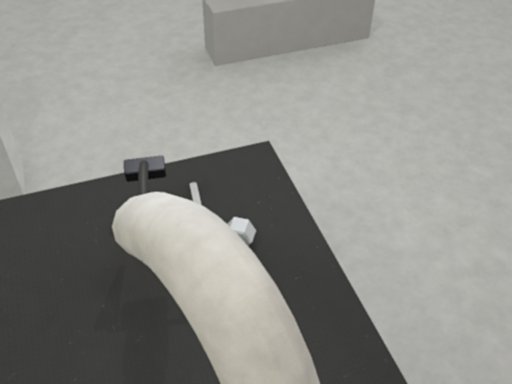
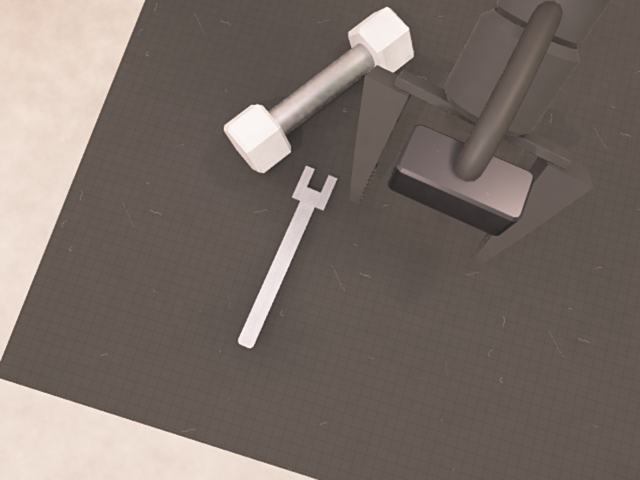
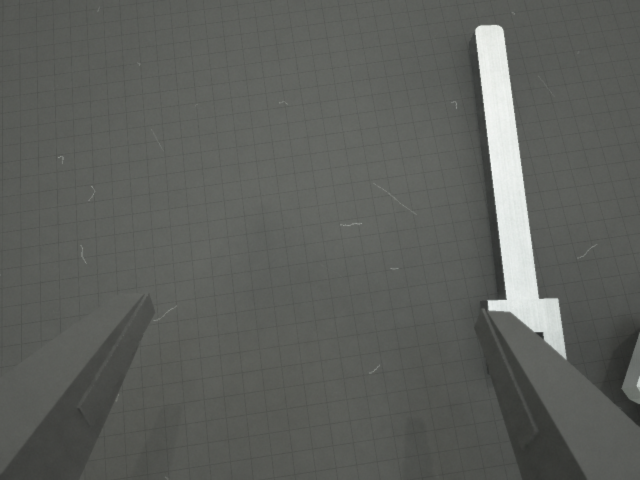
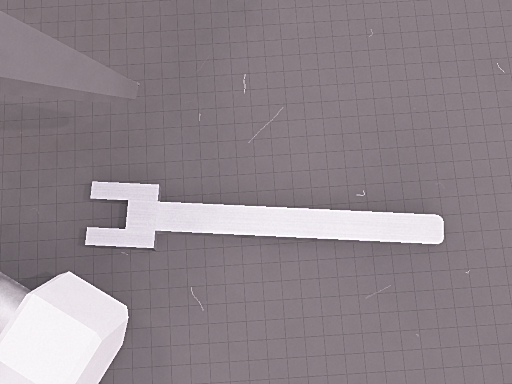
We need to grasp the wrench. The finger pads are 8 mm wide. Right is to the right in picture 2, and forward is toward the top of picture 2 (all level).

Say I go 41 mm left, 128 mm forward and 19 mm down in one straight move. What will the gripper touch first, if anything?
Nothing
